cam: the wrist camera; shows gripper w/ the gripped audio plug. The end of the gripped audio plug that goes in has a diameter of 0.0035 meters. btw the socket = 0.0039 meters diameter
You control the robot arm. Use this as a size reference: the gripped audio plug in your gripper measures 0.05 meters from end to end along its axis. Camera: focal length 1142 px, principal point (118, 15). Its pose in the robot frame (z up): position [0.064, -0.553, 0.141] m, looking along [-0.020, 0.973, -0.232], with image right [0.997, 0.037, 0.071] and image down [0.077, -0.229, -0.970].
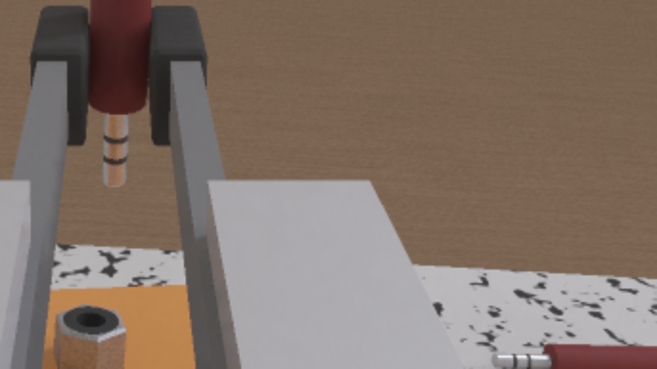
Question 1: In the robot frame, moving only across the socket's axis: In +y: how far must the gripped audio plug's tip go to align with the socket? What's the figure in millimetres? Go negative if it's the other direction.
-23.6

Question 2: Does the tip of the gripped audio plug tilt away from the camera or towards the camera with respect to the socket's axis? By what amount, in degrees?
Away, 10.6 deg
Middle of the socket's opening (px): (91, 320)

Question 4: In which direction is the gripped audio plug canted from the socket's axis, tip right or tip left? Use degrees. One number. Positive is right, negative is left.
1.8

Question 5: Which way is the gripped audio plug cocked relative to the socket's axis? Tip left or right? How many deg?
Right, 1.8 deg

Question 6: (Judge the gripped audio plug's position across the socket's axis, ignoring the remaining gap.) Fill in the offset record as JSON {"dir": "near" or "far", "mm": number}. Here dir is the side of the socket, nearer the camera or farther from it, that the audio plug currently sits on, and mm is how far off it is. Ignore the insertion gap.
{"dir": "far", "mm": 23.6}

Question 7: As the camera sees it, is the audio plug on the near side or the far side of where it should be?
the far side
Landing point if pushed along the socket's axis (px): (109, 244)
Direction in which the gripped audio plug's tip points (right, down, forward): [-0.03, 0.91, 0.41]
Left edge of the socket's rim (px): (76, 319)

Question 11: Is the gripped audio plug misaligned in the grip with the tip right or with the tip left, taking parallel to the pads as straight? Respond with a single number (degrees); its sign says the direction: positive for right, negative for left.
-2.0

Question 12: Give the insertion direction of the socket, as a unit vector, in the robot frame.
[0.00, 0.00, -1.00]

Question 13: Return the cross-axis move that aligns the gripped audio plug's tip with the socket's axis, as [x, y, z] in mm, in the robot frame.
[-1.4, -23.6, 0.0]
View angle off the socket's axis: 61.6 deg
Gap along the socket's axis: 10.0 mm
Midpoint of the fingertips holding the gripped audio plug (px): (118, 49)

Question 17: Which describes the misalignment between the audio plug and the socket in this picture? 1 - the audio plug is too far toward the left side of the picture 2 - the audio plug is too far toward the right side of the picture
2

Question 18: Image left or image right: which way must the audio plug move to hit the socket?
Image left

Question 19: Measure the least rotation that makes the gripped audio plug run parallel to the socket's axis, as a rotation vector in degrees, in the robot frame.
[-11, 2, 0]
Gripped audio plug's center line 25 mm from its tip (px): (119, 31)
